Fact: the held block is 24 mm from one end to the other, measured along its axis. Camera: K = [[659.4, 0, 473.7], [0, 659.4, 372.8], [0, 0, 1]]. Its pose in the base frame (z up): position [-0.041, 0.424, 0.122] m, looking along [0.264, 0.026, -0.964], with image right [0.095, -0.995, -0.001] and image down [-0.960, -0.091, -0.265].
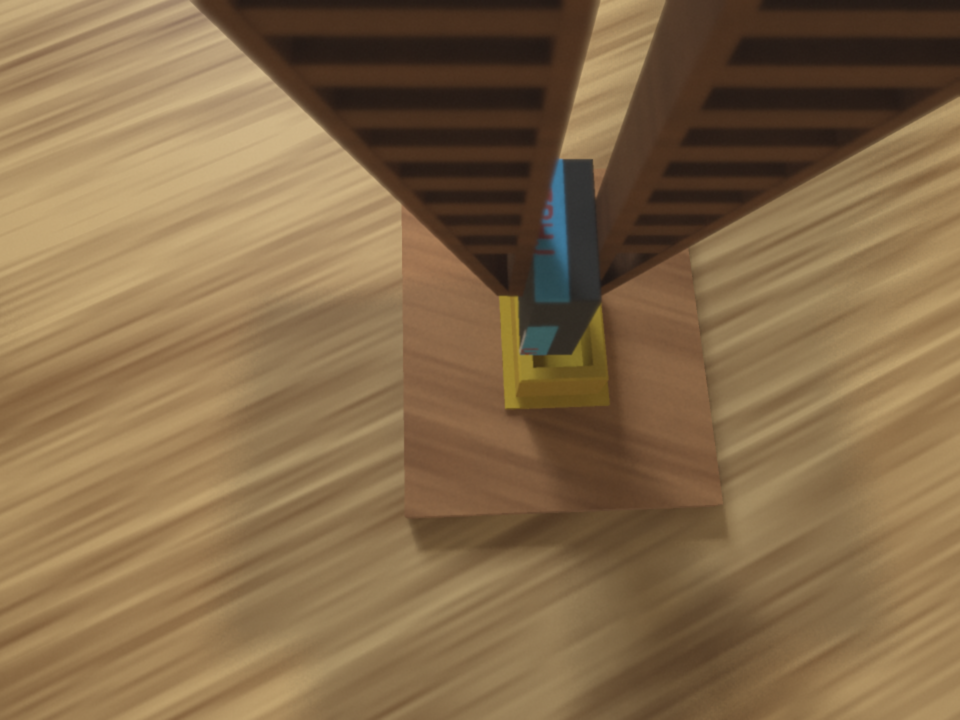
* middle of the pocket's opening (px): (558, 306)
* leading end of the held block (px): (543, 296)
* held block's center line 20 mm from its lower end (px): (561, 240)
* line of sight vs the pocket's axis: 22°
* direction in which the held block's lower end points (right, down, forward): [-0.01, 0.25, 0.97]
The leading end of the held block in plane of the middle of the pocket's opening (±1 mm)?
no
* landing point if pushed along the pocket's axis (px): (539, 311)
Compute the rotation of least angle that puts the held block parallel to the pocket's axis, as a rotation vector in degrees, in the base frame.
[-1, 1, 0]
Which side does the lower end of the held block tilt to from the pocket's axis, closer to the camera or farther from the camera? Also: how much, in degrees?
0°
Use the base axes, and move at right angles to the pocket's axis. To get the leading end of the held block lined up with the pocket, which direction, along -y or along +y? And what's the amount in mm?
-y, 3.2 mm
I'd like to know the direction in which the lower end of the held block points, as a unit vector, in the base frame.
[0.01, 0.02, -1.00]
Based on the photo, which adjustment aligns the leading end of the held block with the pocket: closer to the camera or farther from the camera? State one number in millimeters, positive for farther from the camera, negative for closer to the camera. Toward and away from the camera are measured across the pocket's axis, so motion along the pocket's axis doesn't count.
2.0
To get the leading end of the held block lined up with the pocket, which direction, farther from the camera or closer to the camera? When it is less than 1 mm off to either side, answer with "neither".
farther
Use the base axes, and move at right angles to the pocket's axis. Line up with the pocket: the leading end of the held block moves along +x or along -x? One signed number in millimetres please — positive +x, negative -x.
1.3
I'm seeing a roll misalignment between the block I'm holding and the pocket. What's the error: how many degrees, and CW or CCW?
2° CW
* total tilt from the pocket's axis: 1°
